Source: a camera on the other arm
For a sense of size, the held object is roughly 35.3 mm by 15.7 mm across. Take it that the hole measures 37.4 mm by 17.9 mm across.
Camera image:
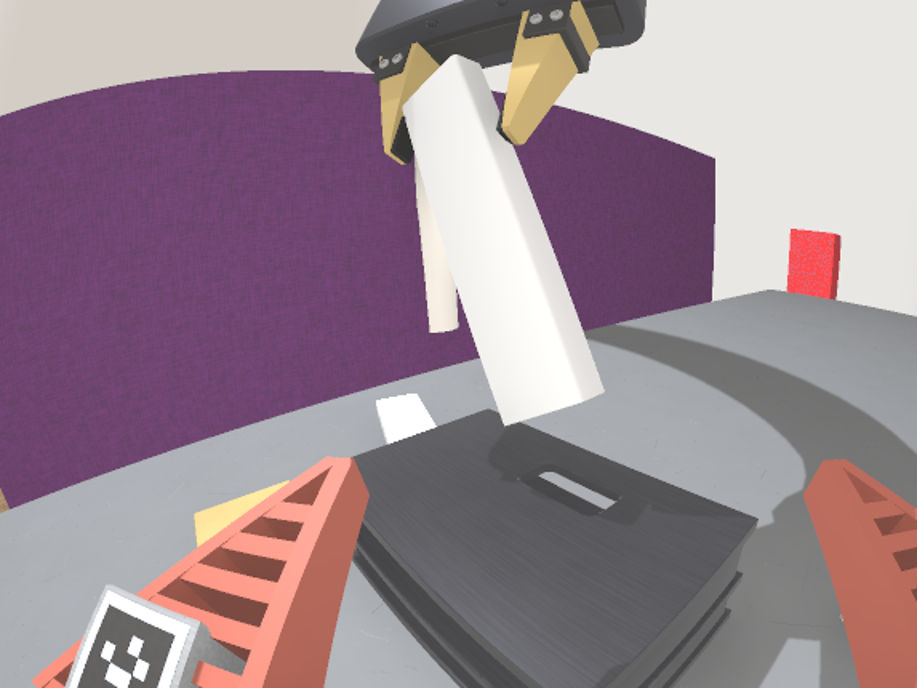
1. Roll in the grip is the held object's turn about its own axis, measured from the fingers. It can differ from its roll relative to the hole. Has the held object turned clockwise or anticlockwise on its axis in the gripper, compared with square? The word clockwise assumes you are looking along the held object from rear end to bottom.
Clockwise

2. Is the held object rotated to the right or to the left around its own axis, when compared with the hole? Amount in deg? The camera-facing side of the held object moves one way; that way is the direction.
Right, 11°

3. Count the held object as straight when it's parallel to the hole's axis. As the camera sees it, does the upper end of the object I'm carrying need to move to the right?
Yes

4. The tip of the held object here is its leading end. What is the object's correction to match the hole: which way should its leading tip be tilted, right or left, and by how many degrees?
Left, 19 degrees

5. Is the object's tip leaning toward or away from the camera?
It's leaning toward the camera.

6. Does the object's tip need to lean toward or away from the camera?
It needs to lean away from the camera.
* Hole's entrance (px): (567, 485)
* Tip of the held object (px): (552, 409)
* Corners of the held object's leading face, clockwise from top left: (501, 427), (529, 415), (607, 391), (581, 402)
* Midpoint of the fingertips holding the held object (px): (448, 147)
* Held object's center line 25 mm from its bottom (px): (527, 339)
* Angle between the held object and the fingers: 28°
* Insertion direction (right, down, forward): [0.01, 0.94, 0.35]
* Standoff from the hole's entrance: 29.9 mm
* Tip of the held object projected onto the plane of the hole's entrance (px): (554, 485)
